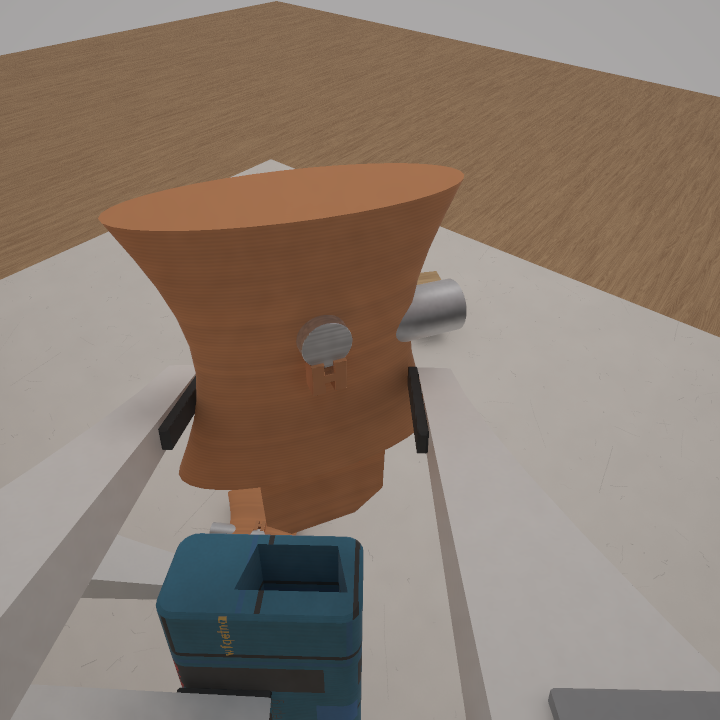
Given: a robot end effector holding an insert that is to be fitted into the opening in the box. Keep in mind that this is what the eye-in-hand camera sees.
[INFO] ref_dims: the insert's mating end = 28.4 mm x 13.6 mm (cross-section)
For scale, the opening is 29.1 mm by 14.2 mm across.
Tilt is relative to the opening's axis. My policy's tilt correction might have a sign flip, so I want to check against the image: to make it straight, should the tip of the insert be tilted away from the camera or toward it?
The tip should be tilted toward the camera.
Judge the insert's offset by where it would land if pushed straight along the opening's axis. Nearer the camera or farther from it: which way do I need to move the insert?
Nearer the camera.
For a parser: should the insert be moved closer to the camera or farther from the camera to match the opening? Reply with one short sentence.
It should be moved closer to the camera.
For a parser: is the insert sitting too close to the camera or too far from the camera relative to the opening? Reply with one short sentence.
It is too far from the camera.
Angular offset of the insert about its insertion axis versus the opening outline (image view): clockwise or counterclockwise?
counterclockwise
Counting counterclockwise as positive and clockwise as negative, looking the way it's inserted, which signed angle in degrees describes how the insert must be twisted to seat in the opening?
-24.0°
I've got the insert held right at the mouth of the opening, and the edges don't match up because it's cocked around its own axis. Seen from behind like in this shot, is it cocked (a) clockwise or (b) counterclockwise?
b
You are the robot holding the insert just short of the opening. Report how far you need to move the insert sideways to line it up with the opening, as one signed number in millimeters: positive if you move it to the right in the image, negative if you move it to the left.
-7.3 mm
